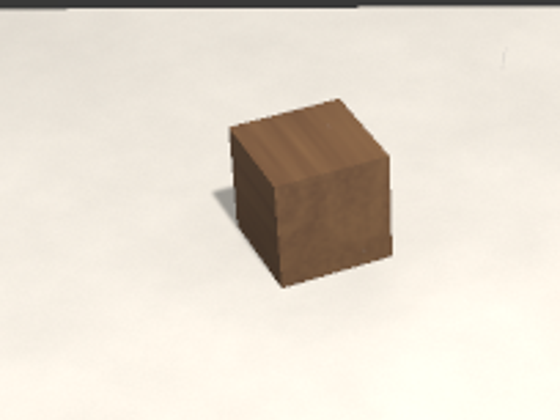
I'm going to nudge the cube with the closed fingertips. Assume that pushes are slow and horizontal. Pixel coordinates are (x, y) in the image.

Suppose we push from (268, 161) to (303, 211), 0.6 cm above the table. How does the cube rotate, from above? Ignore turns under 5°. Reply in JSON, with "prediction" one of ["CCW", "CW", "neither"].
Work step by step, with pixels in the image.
In the image, it goes mostly down.
The center of mass is at (311, 192). Projected to the push's height, it's at (313, 223).
The push's line passes through the center of mass.
Pushing down, through the center of mass, slides it with almost no turn.
Answer: {"prediction": "neither"}
